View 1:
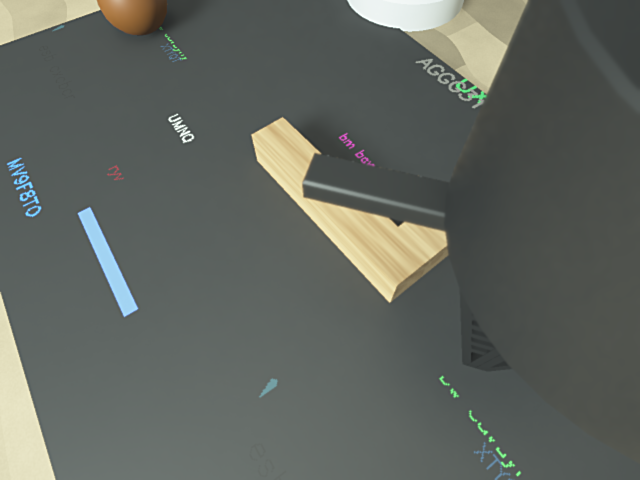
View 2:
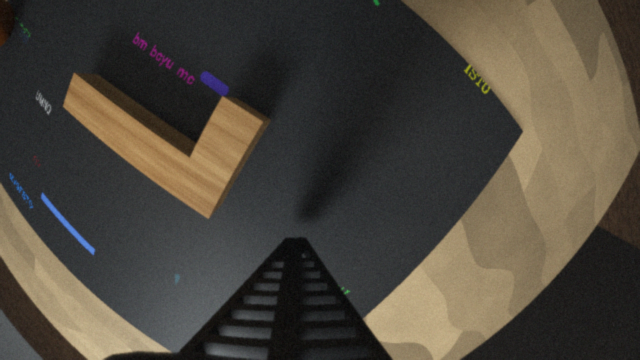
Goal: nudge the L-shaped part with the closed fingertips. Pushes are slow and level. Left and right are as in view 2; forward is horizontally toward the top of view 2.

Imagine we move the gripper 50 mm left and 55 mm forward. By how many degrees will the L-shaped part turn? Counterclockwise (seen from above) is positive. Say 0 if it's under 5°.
8

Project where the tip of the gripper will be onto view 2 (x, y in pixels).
(188, 131)

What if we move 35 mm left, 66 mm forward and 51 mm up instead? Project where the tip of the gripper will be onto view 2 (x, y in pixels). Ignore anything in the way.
(154, 106)
